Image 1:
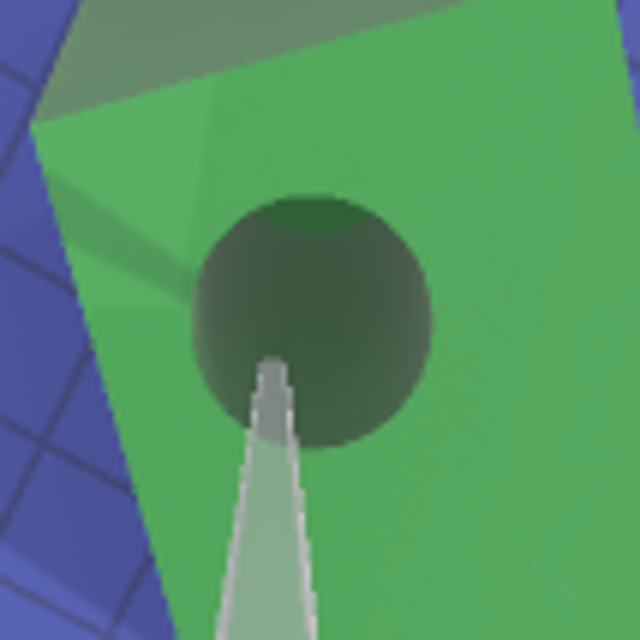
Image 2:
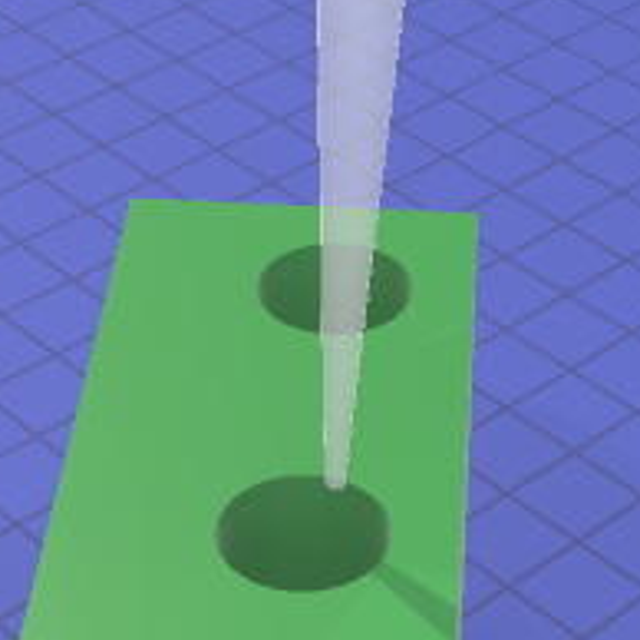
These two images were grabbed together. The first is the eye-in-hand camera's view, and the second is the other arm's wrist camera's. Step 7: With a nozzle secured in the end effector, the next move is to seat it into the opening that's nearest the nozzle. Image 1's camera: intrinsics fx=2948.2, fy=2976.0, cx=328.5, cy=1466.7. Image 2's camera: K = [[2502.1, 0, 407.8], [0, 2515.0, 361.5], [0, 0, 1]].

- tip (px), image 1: [273, 370]
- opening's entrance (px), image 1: [311, 325]
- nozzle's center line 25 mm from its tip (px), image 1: [268, 593]
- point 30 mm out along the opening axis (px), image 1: [305, 488]
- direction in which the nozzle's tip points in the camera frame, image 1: [0.00, -0.70, 0.71]
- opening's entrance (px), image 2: [303, 531]
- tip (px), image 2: [334, 484]
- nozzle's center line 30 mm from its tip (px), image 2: [353, 122]
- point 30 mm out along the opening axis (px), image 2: [300, 209]
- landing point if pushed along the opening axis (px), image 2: [334, 526]
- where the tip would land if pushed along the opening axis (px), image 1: [274, 350]

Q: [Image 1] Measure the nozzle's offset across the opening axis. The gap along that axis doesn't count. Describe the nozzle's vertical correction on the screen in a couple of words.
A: Move it up

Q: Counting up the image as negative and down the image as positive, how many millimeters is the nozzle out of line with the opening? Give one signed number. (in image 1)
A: +1.4 mm

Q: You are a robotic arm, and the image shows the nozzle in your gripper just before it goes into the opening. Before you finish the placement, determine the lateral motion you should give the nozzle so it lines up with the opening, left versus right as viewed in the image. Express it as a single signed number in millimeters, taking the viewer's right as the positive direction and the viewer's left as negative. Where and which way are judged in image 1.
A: +2.1 mm

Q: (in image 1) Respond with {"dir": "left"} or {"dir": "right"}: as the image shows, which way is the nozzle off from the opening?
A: {"dir": "left"}

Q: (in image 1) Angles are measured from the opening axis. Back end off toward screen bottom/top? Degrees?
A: Toward screen bottom, 9°
